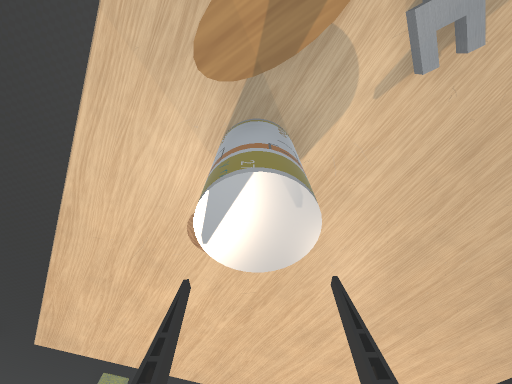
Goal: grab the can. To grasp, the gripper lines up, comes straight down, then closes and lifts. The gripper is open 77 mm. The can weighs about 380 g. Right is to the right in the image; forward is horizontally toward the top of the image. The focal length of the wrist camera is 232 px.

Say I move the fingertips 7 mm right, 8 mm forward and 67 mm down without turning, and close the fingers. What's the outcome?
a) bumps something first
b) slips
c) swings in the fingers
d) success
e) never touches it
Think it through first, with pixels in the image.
Open fingertips: (218, 203) and (317, 201)
Their height above the table: 64 mm
Way in: a finger hits the can at (203, 240).
Answer: a
